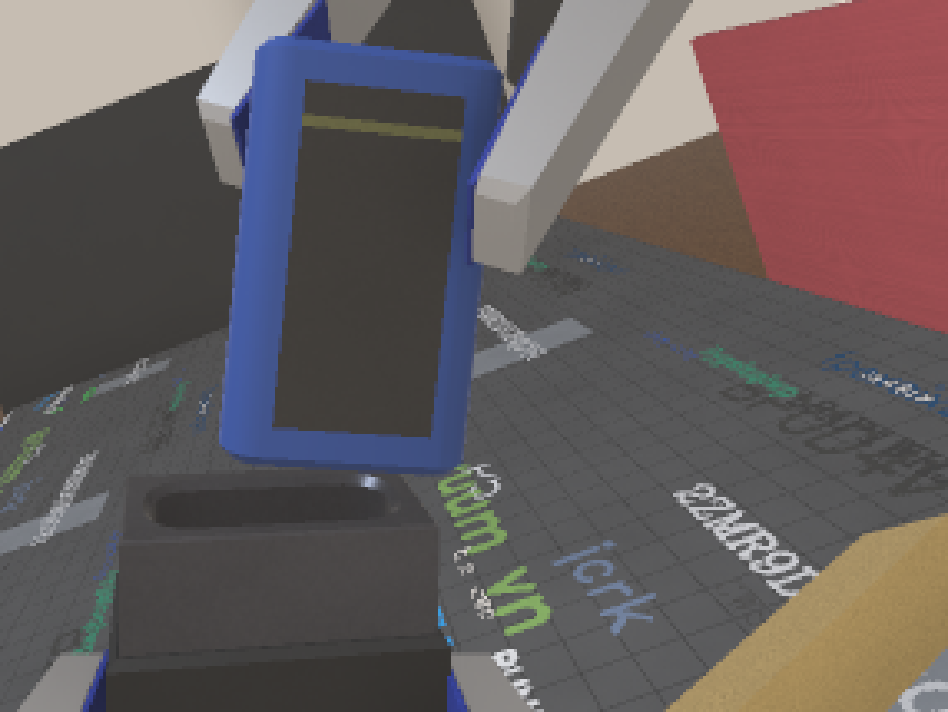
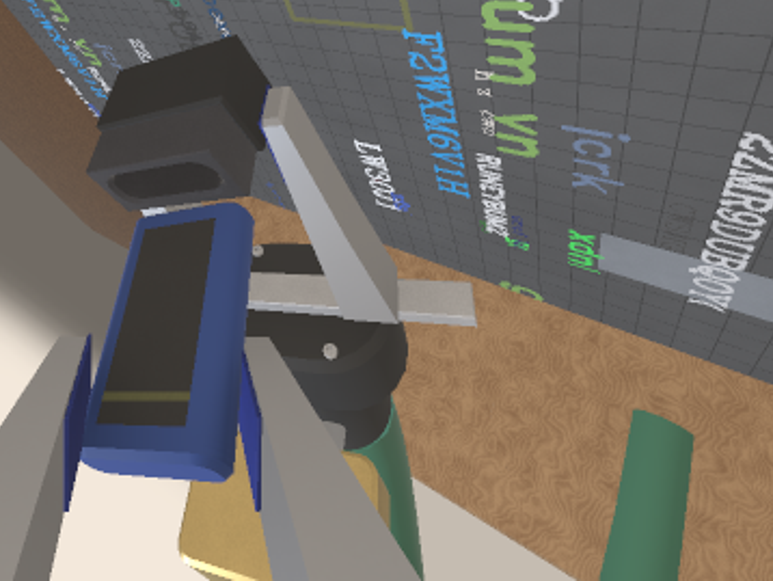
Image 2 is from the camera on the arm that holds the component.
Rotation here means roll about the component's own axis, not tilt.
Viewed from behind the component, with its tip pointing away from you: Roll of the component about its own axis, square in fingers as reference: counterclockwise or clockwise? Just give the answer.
Counterclockwise

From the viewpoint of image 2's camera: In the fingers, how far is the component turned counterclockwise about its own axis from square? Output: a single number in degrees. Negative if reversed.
31

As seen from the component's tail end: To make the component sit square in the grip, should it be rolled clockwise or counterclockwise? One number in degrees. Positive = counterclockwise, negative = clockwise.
-31
